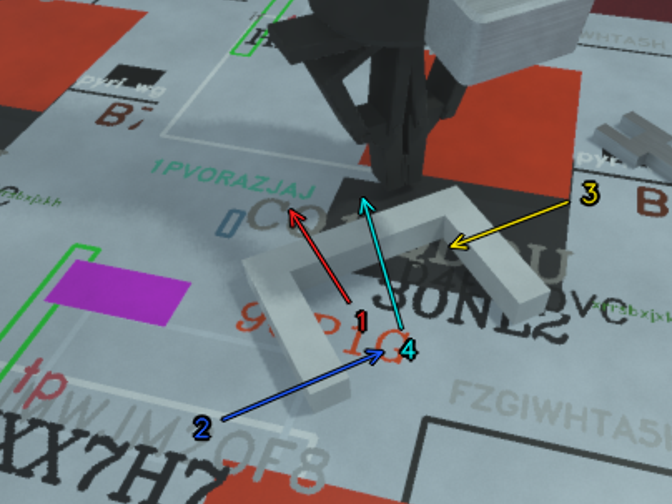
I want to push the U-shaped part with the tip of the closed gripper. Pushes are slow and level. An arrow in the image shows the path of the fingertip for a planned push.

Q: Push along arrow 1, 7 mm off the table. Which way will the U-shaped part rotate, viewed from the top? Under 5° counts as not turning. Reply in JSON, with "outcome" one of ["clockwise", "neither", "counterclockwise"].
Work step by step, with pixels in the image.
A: The push goes from (348, 302) to (291, 211).
In the image, it goes mostly up.
The center of mass is at (383, 271).
The push's line passes left of the center of mass.
Pushing up, left of the center of mass, turns it clockwise.
Answer: {"outcome": "clockwise"}
